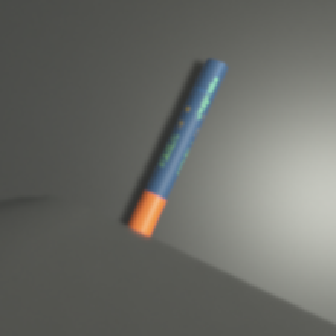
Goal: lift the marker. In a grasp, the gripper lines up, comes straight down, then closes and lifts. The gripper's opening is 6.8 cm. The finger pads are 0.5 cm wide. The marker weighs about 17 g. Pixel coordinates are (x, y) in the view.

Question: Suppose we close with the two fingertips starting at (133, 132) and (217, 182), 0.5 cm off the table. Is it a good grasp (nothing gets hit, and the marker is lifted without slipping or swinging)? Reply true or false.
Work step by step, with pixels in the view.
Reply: Way in: clear.
The fingers overlap it by 1.2 cm from their tips.
Width at the pads: 1.6 cm
Once gripped, the pads press on it about 5° from head-on.
Weight: about 17 g
Center of mass: (173, 156), 0.0 cm horizontally from the middle of where it's gripped
The pads can hold that.
Answer: true
